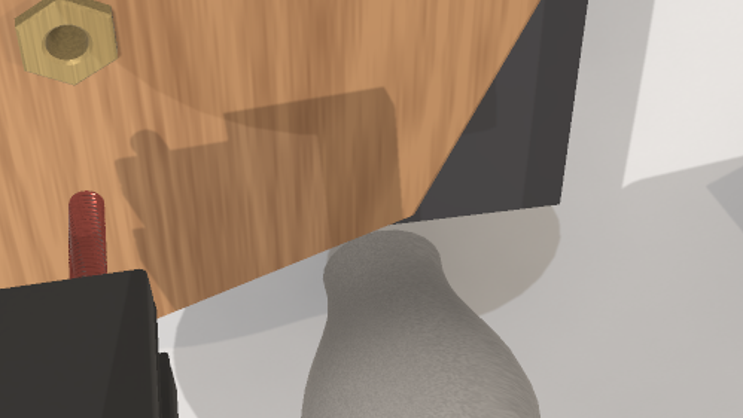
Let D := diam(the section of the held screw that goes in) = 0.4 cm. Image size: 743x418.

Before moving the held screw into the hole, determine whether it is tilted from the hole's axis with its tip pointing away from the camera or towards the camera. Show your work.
Tip at (86, 203)
10 mm back along its center line: (87, 267)
If it were straight, that would be at (90, 270)
The difference has a component of 3.4 px towards the camera
At about 6.64 px/mm, that's 3.4 / 6.64 = 0.5 mm
Its rear end leans asin(0.5 / 10) = 3° that way, so its tip points away from the camera
=> Away

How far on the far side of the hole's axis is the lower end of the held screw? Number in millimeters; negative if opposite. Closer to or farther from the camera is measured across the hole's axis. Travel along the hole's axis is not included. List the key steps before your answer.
Tip at (86, 203), hole at (67, 45)
Gap along the axis ≈ 24.4 mm
Pushed straight in, it lands at (78, 60)
Its miss has a component of 16.0 px away from the camera
Scale that way ≈ 6.69 px/mm
Offset = 16.0 / 6.69 = 2.4 mm
=> 2.4

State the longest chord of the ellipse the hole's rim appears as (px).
44 px

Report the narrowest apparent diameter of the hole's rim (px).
35 px

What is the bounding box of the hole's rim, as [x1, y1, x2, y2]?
[45, 27, 89, 62]

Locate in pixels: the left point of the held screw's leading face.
(68, 204)

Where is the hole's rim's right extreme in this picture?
(89, 44)

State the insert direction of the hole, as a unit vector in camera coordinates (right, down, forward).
[-0.03, -0.73, 0.68]

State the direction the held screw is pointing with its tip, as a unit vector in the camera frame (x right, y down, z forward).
[-0.01, -0.70, 0.71]
